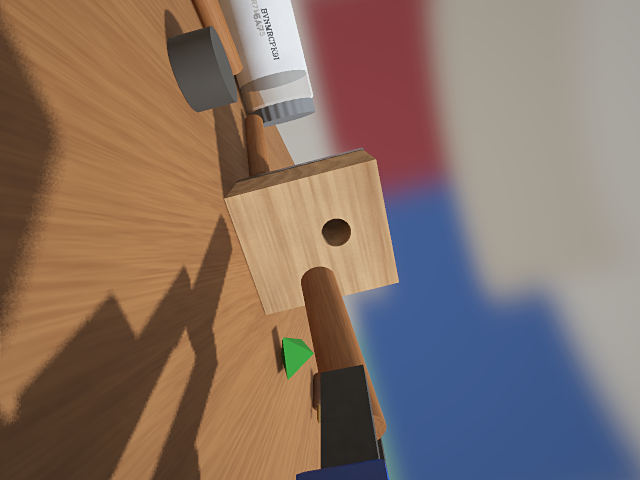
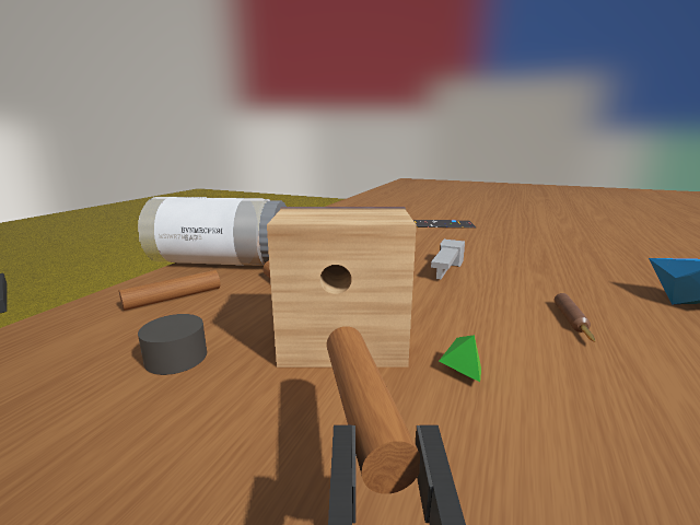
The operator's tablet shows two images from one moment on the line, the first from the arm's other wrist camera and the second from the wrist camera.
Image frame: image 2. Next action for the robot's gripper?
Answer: Swing the gripped part's back end 10° left and 5° away from the camera, pivoting on its leading end. Shift the gripped part 5.7 mm left and 12.9 mm towards the camera. Then slide it straight in.
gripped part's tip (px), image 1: (318, 281)
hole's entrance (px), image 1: (336, 232)
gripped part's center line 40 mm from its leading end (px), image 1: (337, 351)
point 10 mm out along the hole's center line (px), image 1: (338, 239)
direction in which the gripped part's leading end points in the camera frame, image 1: [-0.17, -0.50, 0.85]
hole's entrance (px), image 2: (335, 279)
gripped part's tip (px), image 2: (344, 343)
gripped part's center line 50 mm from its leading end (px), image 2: (373, 419)
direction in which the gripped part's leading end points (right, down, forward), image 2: [-0.18, -0.25, 0.95]
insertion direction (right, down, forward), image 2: [0.00, -0.32, 0.95]
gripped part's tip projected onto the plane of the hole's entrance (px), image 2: (345, 303)
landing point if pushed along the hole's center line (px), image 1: (314, 246)

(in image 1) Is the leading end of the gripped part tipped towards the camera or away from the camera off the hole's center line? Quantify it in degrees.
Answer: towards, 10°

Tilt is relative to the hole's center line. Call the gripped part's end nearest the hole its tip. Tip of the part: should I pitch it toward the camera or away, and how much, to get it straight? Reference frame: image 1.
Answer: Away, 10°
